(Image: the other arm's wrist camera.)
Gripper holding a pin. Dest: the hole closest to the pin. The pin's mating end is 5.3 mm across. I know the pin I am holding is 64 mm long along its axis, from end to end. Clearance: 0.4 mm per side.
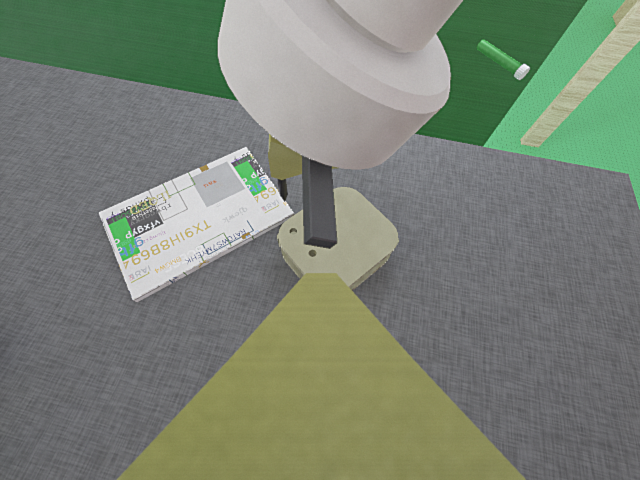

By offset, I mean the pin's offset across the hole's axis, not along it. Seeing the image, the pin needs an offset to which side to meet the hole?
The right
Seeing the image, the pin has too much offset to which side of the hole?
The left
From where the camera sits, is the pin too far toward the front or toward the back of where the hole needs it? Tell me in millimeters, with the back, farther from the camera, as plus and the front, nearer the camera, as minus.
-2 mm
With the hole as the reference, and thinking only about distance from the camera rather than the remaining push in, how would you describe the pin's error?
Closer to the camera than the target
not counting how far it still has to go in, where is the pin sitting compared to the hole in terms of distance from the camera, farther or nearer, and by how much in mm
nearer, 2 mm
